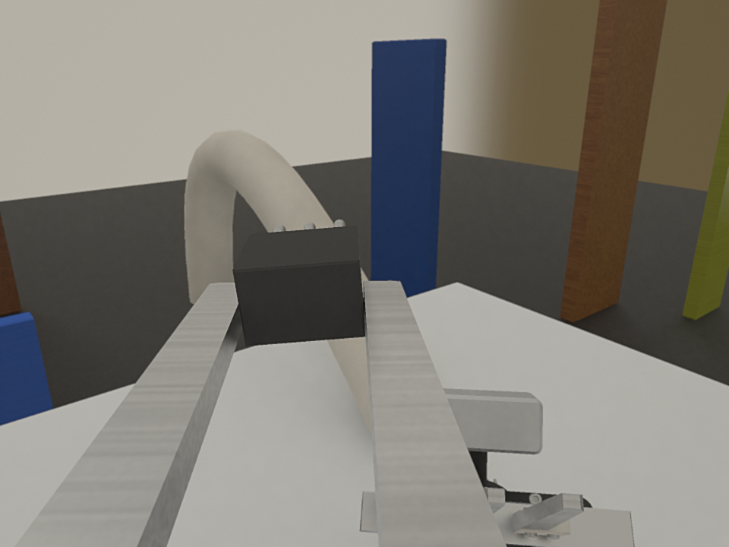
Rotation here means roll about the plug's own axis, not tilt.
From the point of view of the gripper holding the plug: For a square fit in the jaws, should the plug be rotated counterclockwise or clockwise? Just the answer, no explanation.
clockwise

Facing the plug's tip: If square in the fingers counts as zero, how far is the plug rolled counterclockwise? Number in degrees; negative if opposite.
-4

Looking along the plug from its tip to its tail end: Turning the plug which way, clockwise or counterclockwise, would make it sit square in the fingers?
counterclockwise
